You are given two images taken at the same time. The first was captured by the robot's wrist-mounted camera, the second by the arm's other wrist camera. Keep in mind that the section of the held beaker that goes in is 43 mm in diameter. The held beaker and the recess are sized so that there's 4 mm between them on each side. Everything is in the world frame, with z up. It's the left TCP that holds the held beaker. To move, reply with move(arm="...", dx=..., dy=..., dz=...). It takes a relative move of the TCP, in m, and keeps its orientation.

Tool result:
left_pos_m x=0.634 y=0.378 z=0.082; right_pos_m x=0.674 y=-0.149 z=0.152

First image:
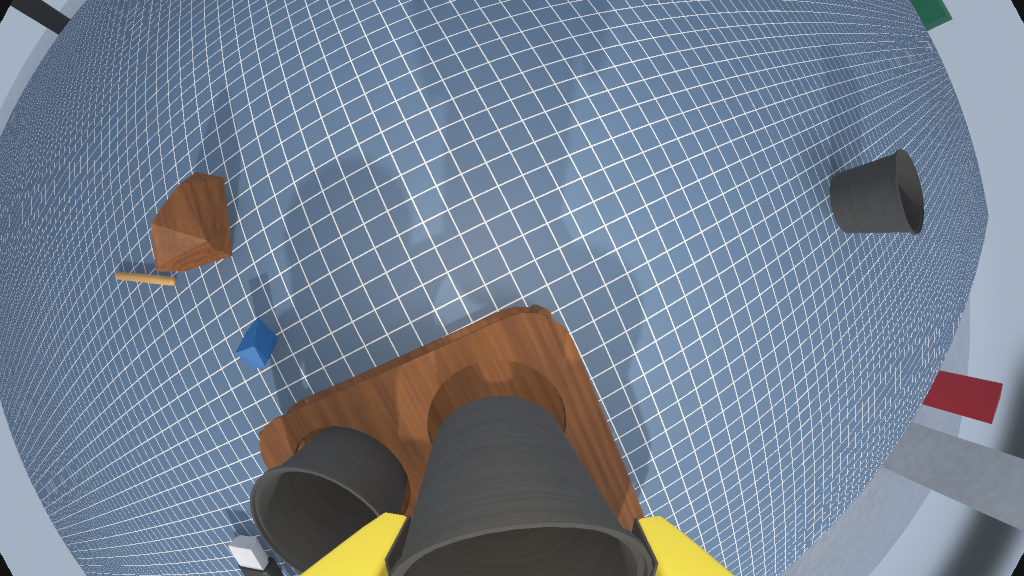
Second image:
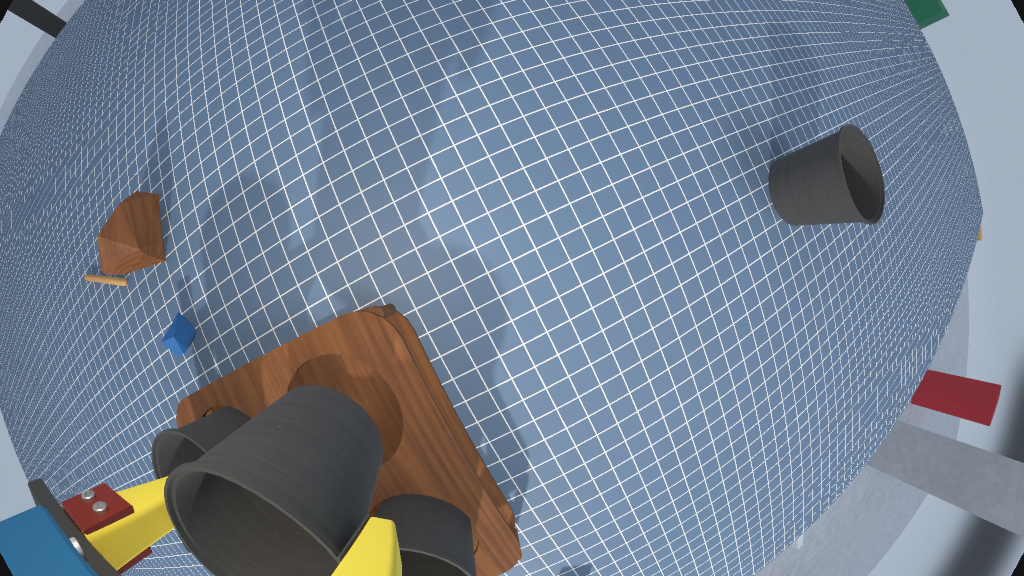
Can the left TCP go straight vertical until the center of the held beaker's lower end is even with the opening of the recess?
move(arm="left", dx=0.000, dy=0.000, dz=-0.016)
